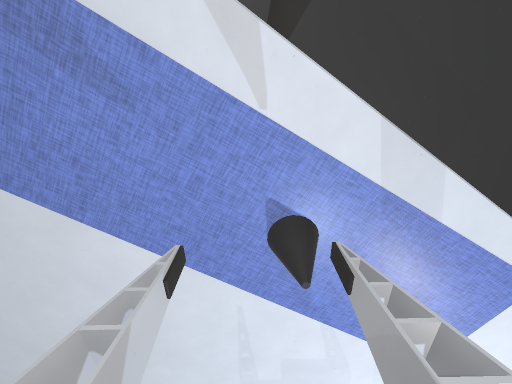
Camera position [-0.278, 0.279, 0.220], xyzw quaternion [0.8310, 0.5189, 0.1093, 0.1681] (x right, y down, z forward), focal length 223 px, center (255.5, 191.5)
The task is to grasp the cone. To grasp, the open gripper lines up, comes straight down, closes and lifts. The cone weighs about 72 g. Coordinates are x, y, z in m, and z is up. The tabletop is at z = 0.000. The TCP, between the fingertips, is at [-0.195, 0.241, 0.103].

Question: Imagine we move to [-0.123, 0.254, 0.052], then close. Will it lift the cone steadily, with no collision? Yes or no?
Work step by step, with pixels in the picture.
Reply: Open fingertips: [252, 267] and [350, 265]
Their height above the table: 0.052 m
Way in: clear.
The fingers overlap it by 0.021 m from their tips.
Width at the pads: 0.021 m
Once gripped, the pads press on it about 20° from head-on.
Weight: about 72 g
Center of mass: [295, 248], 0.003 m horizontally from the middle of where it's gripped
The pads can hold that.
Answer: Yes
